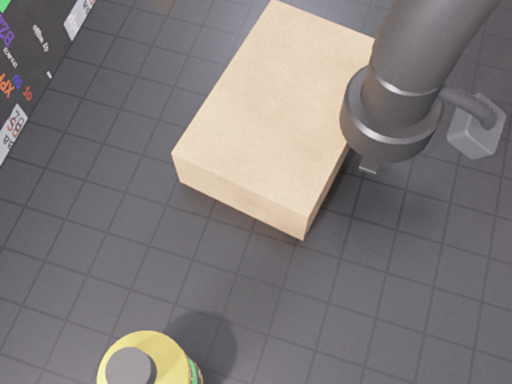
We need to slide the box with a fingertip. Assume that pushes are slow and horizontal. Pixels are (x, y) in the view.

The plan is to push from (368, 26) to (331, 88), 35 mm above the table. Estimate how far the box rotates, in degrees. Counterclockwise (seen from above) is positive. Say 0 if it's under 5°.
-8
